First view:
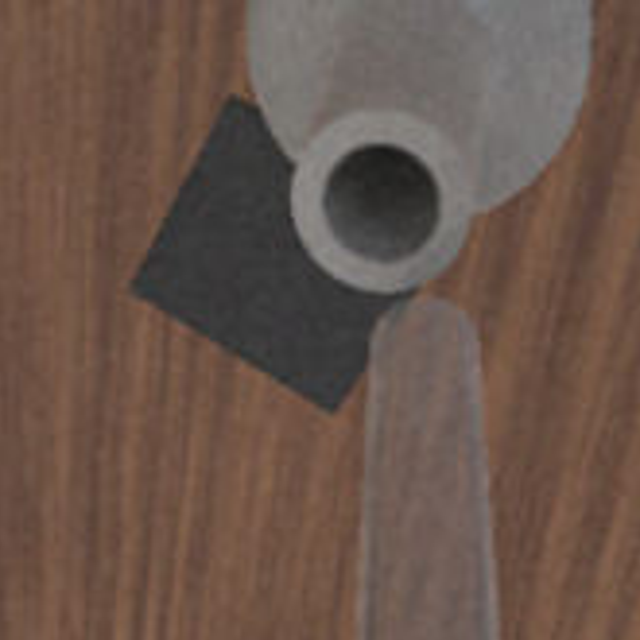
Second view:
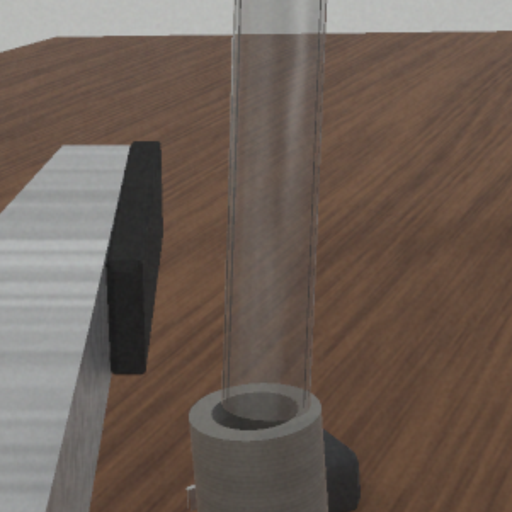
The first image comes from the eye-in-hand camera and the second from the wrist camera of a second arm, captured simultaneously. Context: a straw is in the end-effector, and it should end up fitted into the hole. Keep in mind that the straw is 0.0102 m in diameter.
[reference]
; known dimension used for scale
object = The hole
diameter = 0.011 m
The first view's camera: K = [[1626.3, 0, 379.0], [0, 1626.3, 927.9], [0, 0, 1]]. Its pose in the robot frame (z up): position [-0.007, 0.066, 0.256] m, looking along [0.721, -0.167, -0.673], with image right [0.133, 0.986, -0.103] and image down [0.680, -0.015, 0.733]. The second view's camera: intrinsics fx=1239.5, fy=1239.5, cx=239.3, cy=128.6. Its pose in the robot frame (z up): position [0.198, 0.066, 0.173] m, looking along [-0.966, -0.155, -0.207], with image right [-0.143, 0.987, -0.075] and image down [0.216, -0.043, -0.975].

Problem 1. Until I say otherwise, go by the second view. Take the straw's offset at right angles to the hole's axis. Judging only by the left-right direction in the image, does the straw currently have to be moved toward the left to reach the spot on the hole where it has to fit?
Yes
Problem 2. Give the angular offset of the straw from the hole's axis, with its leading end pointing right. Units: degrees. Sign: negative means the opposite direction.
-6
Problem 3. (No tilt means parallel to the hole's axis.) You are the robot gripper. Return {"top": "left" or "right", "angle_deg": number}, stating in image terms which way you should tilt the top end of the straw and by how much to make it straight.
{"top": "left", "angle_deg": 6}
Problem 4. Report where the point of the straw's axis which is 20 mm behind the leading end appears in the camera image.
(271, 234)
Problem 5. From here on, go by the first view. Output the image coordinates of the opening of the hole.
(381, 204)
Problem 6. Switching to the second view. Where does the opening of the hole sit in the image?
(254, 410)
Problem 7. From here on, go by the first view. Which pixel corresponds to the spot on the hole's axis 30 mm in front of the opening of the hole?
(343, 368)
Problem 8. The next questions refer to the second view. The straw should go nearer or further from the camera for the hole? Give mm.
Further, 11.7 mm.
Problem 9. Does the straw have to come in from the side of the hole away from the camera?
No
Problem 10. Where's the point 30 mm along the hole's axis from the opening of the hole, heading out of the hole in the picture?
(236, 178)
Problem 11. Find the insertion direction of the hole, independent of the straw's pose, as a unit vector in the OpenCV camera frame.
[0.07, 0.98, 0.21]
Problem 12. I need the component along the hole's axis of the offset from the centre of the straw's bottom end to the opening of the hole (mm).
6.1
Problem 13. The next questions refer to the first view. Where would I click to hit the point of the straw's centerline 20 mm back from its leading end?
(425, 448)
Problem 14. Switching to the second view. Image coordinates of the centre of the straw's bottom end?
(265, 403)
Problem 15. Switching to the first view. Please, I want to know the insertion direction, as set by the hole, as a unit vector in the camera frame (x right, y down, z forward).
[0.10, -0.73, 0.67]
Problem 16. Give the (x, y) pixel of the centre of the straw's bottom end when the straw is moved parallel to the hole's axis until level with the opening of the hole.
(429, 318)
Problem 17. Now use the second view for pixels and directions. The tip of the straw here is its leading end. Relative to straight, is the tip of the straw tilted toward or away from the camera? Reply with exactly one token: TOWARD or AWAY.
TOWARD
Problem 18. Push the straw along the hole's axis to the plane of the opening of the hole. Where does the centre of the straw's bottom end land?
(269, 452)
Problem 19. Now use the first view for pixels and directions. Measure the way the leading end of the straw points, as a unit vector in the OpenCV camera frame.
[0.02, -0.68, 0.74]
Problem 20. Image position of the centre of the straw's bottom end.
(424, 350)
